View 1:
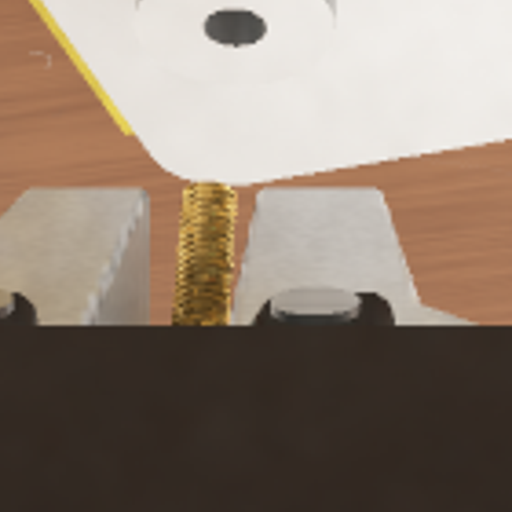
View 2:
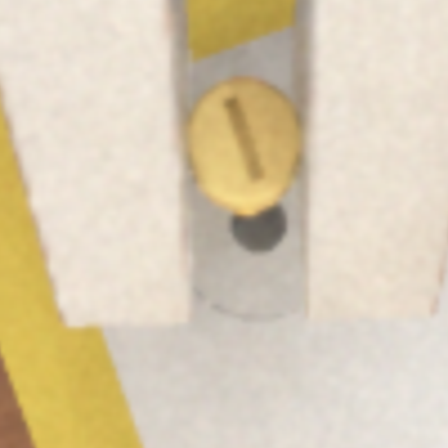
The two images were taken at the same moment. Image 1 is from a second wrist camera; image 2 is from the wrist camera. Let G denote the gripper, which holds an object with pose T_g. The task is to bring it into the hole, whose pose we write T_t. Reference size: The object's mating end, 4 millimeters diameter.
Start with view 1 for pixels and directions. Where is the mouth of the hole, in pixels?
(235,27)
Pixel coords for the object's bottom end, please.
(209,194)
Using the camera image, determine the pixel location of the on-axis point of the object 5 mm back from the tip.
(205,257)
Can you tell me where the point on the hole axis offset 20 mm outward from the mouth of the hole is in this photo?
(220,261)
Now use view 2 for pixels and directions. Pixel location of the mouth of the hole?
(258,223)
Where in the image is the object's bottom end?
(246,189)
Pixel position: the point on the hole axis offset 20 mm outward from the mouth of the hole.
(260,188)
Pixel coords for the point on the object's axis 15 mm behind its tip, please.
(244,154)
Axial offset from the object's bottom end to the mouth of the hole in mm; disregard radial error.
15.1 mm
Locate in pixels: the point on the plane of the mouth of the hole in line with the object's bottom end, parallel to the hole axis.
(246,216)
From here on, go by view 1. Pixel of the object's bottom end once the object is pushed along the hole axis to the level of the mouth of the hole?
(221,22)
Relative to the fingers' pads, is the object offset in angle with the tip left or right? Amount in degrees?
0.1° right
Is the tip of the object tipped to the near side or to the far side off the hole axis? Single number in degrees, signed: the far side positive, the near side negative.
+0.1
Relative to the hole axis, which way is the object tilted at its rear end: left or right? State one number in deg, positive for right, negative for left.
-0.1
